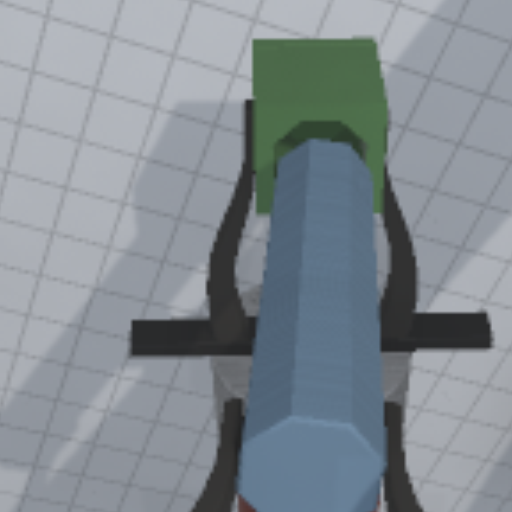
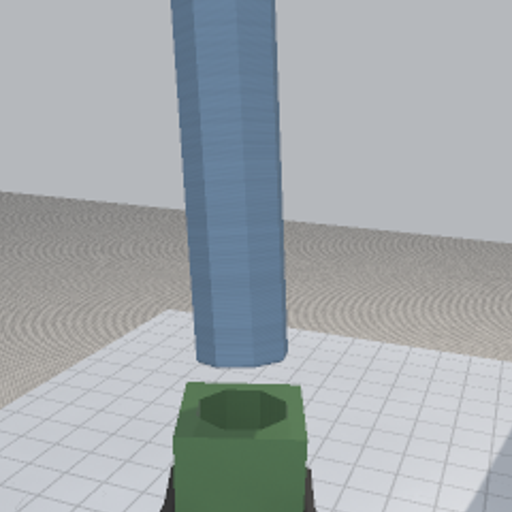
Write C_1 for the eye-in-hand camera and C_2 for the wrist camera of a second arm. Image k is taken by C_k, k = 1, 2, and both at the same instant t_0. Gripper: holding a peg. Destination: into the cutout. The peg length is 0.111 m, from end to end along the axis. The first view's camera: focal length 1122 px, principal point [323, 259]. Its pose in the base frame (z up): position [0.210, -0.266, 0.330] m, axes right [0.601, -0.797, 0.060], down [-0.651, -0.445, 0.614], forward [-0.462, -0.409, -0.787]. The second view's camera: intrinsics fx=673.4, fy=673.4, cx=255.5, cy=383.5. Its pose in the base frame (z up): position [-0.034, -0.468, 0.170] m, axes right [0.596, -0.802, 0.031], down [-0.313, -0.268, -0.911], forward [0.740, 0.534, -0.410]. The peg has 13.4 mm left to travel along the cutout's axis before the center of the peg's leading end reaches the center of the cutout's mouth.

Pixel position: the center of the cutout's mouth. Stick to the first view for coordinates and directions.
[320, 161]
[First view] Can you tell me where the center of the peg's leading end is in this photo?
[322, 182]
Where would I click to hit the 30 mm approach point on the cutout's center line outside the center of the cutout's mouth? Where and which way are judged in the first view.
[326, 231]
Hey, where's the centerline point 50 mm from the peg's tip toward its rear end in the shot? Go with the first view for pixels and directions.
[318, 286]
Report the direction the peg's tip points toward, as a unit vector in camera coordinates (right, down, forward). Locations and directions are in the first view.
[0.02, -0.48, 0.88]
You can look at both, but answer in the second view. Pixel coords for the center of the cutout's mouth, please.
[242, 408]
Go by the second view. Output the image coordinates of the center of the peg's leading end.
[243, 358]
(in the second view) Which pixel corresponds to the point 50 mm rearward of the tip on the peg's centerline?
[232, 157]
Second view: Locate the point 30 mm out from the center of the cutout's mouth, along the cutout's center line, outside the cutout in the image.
[244, 300]
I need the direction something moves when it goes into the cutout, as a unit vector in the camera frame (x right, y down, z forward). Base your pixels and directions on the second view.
[-0.02, 0.91, 0.41]
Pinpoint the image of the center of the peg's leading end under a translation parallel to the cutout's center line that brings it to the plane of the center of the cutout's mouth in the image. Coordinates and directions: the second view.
[242, 404]
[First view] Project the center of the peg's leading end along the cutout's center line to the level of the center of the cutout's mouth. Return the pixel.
[319, 153]
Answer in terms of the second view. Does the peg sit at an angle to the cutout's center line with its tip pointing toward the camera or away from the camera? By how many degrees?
toward, 9°
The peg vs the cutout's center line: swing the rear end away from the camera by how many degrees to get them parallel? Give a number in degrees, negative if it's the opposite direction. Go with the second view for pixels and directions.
-9
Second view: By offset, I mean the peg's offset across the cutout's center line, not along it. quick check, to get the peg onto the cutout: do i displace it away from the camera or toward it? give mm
toward the camera, 3 mm
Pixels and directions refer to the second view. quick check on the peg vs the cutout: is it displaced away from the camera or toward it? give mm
away from the camera, 3 mm
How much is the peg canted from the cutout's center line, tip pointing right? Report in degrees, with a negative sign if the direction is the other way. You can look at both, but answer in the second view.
4
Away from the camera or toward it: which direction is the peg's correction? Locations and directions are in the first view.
Away from the camera.
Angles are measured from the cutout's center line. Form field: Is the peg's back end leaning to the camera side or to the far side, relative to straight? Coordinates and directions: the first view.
The back end leans 10° to the camera side.
